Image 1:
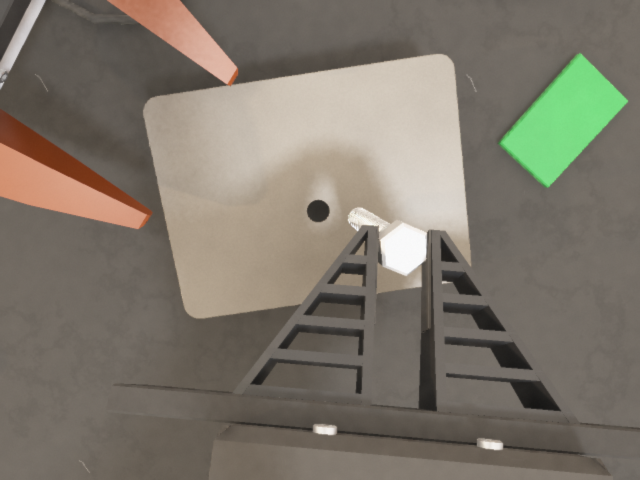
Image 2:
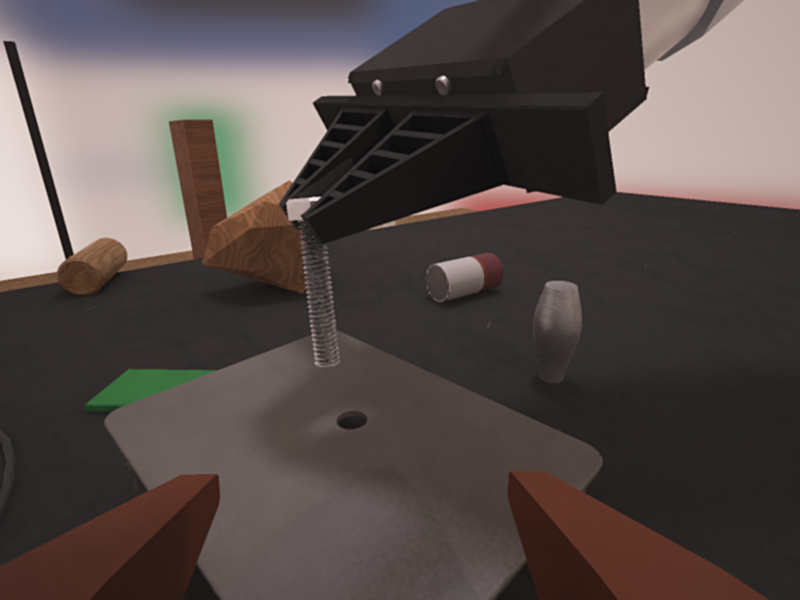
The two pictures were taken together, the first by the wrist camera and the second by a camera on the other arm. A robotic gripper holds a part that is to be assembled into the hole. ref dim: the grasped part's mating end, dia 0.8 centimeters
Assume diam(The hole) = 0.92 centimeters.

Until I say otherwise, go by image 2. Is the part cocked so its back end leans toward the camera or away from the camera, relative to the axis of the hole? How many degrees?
9° away

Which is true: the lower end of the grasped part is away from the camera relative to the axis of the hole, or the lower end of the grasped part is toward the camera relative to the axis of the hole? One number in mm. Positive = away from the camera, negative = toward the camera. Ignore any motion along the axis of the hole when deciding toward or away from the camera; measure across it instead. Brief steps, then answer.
Tip at (327, 363), hole at (351, 419)
Gap along the axis ≈ 12.3 mm
Pushed straight in, it lands at (330, 397)
Its miss has a component of 24.7 px away from the camera
Scale that way ≈ 1.85 px/mm
Offset = 24.7 / 1.85 = 13.4 mm
Answer: 13.4
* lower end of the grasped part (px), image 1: (358, 217)
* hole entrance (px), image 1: (318, 211)
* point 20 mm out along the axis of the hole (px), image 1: (318, 218)
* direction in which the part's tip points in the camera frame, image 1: [-0.16, -0.22, 0.96]
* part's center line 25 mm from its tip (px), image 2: (318, 284)
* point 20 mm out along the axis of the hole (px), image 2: (348, 359)
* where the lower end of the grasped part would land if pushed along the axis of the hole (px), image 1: (355, 213)
